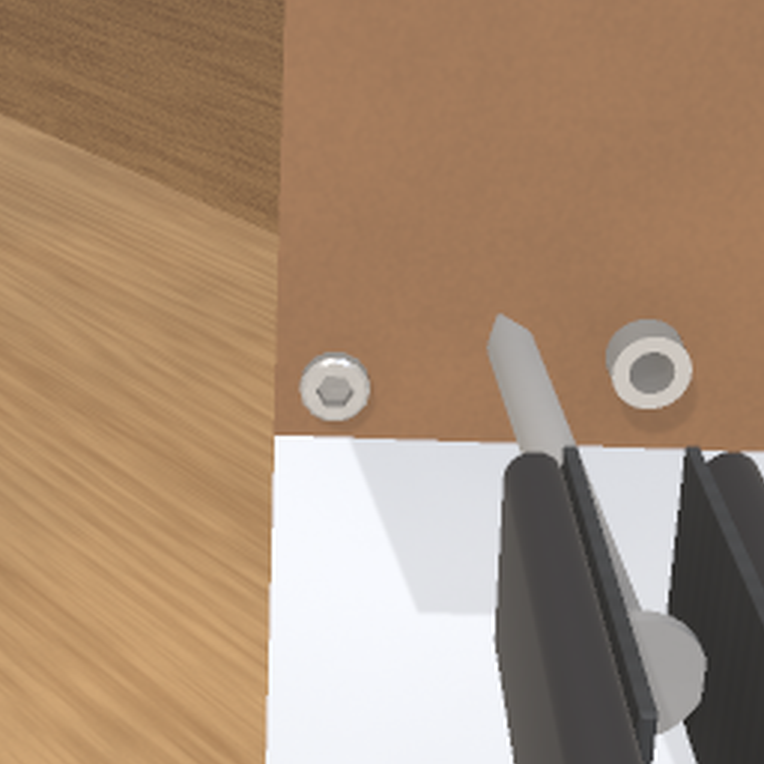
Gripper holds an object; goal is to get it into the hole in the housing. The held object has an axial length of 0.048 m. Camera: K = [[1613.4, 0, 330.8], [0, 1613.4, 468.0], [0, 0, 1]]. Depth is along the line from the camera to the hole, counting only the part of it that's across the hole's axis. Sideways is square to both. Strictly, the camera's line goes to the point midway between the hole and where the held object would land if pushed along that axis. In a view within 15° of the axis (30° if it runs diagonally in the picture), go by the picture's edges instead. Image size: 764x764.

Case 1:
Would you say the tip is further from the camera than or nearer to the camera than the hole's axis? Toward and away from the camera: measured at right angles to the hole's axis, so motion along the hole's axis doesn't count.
nearer

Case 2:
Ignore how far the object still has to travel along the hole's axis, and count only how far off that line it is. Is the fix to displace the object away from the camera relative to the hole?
Yes

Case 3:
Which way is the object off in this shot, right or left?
It's off to the left.

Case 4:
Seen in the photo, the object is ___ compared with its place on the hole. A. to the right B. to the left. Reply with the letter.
B

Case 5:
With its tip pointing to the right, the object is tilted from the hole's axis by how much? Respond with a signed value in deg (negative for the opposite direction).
-2

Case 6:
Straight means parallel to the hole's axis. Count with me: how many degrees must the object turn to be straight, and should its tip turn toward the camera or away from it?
3 degrees, away from the camera.

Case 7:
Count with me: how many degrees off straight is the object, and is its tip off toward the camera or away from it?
3 degrees, toward the camera.

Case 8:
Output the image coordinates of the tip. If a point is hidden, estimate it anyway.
(500, 317)

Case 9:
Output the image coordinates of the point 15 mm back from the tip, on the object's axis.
(531, 402)

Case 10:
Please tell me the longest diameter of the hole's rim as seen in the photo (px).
47

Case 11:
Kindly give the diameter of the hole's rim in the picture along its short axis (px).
41

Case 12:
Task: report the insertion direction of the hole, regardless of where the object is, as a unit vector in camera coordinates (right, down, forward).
[0.00, -0.46, 0.89]

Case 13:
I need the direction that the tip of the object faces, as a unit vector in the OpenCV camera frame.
[-0.06, -0.49, 0.87]

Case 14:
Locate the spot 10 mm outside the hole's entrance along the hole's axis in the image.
(673, 422)

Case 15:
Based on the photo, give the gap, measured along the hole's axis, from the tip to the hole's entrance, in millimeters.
10.5

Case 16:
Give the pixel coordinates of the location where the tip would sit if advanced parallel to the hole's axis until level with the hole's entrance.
(488, 270)

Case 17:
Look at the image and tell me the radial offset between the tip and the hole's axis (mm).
17.7
